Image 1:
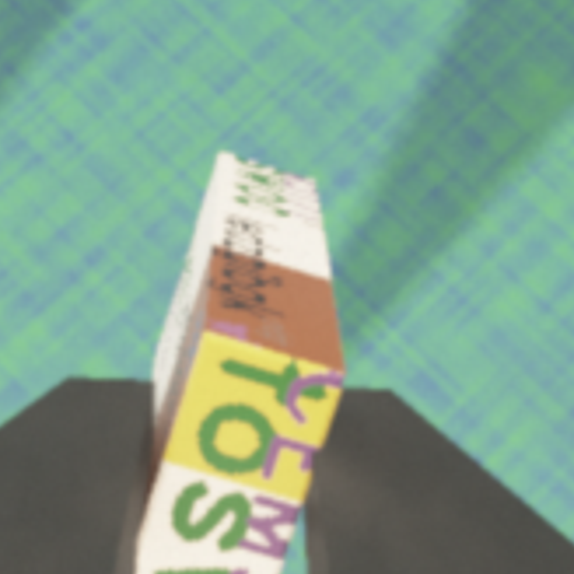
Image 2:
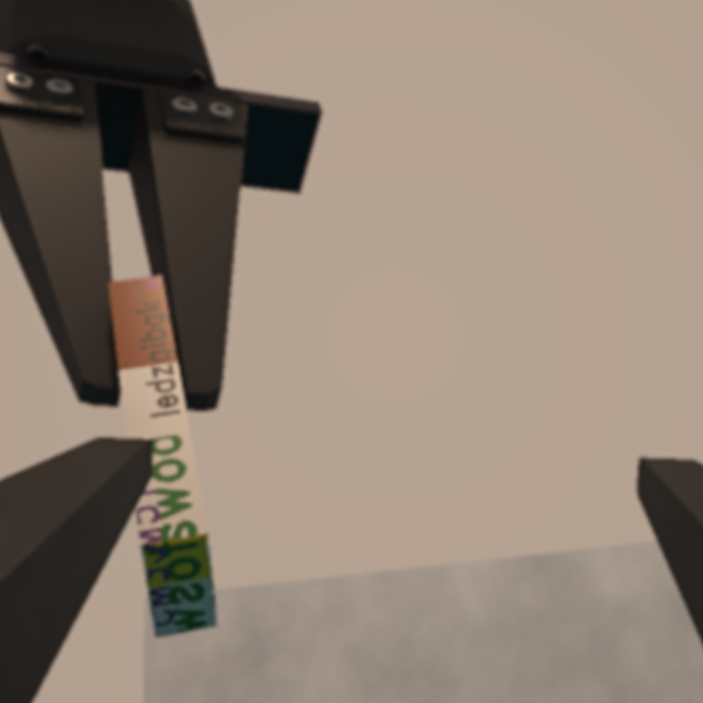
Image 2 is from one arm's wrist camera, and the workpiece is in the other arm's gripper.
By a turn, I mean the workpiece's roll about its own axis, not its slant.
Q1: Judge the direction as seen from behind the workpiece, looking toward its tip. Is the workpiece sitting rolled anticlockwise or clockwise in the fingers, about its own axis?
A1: clockwise

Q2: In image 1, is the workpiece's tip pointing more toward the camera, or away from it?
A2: away

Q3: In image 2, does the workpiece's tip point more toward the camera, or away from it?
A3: toward
